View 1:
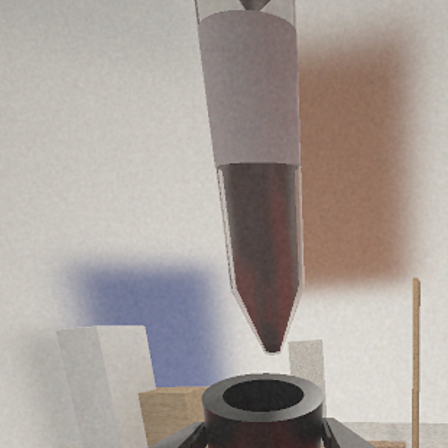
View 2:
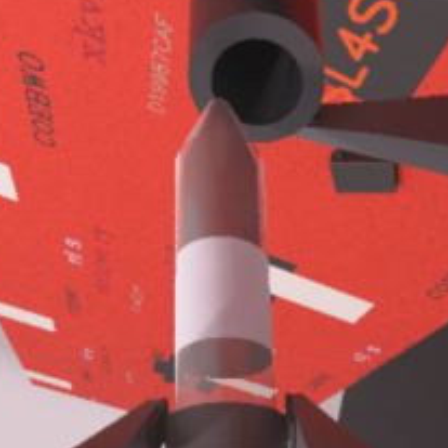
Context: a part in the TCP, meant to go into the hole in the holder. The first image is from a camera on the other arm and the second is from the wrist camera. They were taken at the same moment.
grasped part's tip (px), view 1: (273, 352)
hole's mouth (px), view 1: (263, 394)
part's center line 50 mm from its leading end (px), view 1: (259, 180)
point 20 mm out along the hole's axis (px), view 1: (261, 335)
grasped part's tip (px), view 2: (219, 107)
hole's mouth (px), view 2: (257, 85)
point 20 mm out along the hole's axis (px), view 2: (258, 136)
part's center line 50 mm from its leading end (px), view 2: (222, 256)
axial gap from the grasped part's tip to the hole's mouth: 11.1 mm
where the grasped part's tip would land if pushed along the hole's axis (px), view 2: (219, 79)
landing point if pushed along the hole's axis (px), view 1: (273, 382)
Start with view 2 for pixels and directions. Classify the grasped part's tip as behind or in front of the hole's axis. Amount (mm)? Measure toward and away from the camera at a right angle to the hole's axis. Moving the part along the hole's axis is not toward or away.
in front, 1.4 mm
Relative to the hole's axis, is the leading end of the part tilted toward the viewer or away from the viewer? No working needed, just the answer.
toward
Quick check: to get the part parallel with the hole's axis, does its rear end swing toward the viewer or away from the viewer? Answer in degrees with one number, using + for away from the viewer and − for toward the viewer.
-3
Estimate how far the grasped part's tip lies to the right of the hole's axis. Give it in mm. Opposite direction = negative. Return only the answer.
-11.2
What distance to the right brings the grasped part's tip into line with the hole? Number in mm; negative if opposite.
11.2
